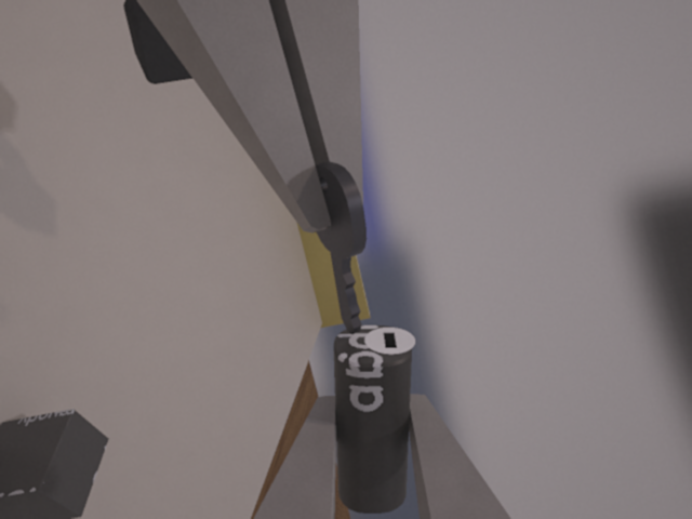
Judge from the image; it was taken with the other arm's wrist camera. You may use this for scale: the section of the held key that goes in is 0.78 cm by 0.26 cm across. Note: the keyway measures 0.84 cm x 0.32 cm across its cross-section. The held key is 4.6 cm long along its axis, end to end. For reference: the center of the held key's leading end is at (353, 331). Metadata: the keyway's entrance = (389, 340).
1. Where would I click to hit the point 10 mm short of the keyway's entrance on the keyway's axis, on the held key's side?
(390, 307)

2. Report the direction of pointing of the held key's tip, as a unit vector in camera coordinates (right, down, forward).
[0.13, 0.90, 0.41]

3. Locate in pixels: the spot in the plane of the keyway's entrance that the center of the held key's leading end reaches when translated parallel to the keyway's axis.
(353, 338)

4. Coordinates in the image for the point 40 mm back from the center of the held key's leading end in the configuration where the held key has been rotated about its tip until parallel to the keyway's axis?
(351, 187)

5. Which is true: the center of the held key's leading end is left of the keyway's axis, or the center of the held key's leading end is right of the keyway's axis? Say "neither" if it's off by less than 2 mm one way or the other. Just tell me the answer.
left

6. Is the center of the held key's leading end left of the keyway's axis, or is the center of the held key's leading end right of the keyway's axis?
left

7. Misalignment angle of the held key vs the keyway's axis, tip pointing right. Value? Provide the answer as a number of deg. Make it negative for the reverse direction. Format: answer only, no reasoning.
7

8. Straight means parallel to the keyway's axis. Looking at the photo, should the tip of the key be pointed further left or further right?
It should be pointed further left.

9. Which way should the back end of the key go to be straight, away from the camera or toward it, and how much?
Away from the camera, 3 degrees.

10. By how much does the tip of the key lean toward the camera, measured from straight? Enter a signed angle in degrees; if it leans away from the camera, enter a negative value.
-3°

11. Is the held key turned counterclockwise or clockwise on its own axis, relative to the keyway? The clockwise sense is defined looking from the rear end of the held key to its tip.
counterclockwise

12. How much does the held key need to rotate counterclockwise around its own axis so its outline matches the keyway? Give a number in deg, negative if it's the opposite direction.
-29

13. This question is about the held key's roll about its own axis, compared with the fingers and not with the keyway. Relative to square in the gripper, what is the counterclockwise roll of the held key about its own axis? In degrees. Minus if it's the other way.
2

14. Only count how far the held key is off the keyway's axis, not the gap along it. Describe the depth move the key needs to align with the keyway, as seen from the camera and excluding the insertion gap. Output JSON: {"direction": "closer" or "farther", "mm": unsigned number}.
{"direction": "closer", "mm": 1.0}

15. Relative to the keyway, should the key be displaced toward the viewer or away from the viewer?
Toward the viewer
